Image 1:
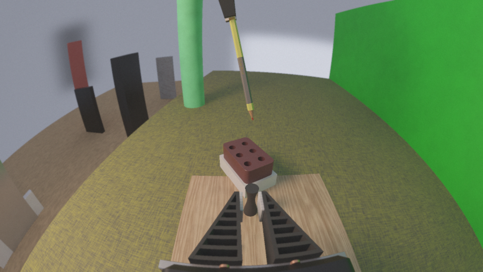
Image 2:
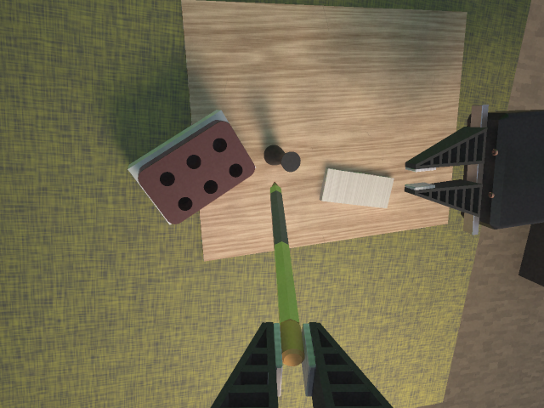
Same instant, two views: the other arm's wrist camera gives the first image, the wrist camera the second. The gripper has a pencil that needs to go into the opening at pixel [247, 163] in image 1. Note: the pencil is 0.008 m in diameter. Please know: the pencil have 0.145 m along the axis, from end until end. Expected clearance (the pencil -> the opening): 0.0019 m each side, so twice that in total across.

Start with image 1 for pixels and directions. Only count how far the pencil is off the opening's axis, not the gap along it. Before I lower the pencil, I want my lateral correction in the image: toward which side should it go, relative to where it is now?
The left.
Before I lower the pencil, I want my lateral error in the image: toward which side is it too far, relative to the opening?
The right.
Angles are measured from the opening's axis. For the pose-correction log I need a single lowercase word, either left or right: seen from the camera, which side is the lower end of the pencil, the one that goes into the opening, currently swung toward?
right
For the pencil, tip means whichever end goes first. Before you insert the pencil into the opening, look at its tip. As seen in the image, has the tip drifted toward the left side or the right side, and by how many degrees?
The right side, 13 degrees
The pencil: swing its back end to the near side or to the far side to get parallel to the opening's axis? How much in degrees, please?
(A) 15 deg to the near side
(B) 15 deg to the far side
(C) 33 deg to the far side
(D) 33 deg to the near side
A
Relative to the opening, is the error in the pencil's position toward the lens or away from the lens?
Toward the lens
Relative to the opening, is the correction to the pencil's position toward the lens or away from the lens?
Away from the lens
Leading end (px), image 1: (252, 120)
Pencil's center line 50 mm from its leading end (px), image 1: (245, 80)
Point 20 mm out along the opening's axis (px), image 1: (248, 152)
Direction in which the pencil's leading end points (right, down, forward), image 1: [0.20, 0.95, 0.24]
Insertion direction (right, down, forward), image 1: [-0.01, 0.86, 0.50]
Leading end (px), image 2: (274, 182)
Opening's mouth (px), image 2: (235, 170)
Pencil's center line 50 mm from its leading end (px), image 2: (278, 218)
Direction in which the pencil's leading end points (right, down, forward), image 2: [-0.04, -0.45, 0.89]
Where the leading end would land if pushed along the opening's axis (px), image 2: (246, 165)
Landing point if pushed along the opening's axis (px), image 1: (250, 167)
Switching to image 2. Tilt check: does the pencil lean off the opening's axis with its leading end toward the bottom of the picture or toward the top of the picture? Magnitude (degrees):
Up, 12 deg
